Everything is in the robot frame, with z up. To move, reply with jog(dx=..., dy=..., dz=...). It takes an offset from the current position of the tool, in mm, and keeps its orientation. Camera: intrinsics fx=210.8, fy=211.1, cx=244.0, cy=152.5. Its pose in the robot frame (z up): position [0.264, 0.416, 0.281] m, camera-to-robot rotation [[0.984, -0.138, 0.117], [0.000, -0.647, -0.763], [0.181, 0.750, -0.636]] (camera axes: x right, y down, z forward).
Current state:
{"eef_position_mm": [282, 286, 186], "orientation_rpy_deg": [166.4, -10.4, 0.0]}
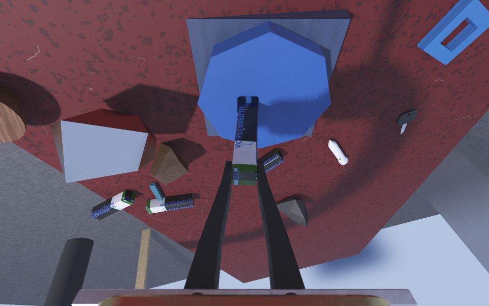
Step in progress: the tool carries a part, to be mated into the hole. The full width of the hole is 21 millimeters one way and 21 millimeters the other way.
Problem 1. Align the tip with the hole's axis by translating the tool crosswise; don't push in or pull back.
jog(dx=0, dy=4, dz=0)

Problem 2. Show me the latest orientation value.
[166.4, -10.4, 0.0]
